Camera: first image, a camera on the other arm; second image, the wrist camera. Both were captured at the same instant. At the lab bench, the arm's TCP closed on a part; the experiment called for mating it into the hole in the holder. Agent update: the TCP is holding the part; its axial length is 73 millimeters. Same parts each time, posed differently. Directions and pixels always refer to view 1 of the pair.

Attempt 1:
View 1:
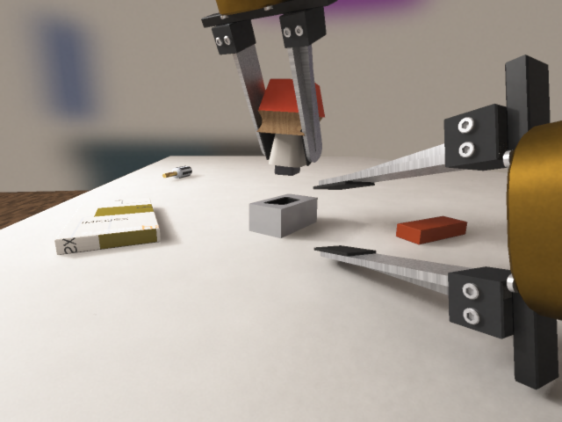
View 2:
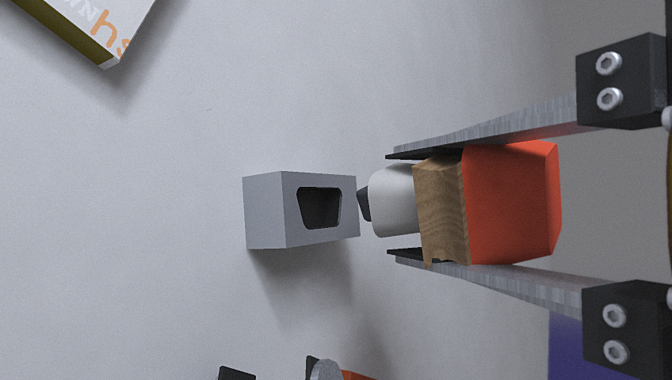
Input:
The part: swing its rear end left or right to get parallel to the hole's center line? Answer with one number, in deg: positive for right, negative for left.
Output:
-3

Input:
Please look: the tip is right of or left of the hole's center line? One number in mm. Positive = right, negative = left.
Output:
3.6

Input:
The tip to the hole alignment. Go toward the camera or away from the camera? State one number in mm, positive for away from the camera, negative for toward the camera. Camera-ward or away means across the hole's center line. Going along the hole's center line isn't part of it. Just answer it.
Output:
-9.5

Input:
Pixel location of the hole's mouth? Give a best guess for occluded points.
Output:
(283, 200)

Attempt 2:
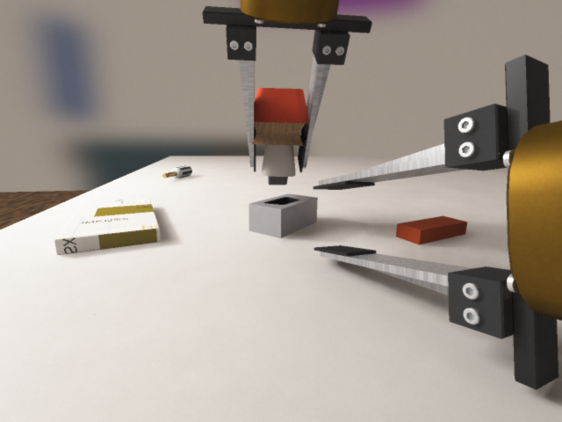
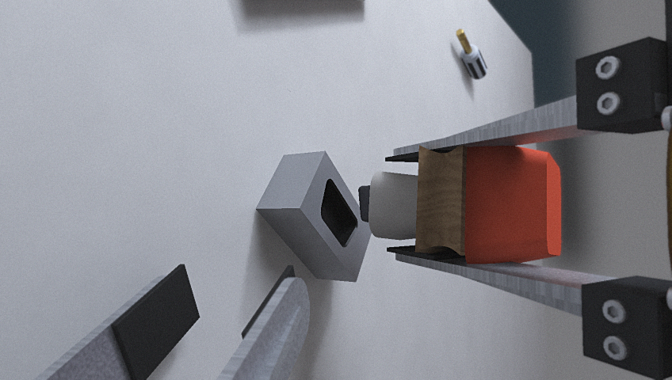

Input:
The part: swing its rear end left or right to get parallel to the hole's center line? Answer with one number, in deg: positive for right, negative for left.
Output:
-1

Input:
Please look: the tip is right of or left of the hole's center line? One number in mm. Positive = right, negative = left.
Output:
-4.4

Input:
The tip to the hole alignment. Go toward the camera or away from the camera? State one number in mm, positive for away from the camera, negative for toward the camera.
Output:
-5.3

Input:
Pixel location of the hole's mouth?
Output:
(283, 200)

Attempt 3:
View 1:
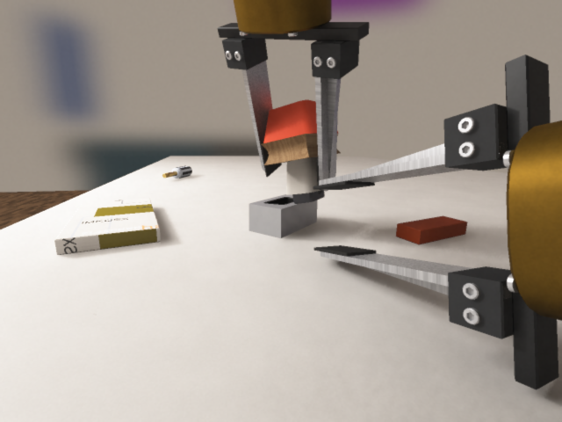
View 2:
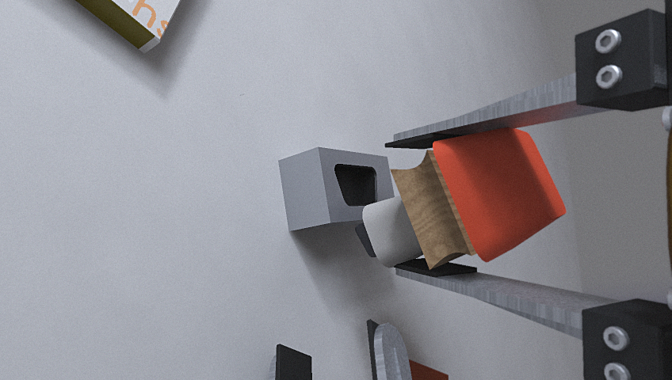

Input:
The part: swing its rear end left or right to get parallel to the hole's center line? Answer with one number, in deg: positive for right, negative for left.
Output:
10

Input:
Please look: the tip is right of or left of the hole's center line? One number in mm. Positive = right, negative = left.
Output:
22.7

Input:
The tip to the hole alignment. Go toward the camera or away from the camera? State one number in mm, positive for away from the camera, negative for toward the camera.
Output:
11.6

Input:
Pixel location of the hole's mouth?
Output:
(283, 200)
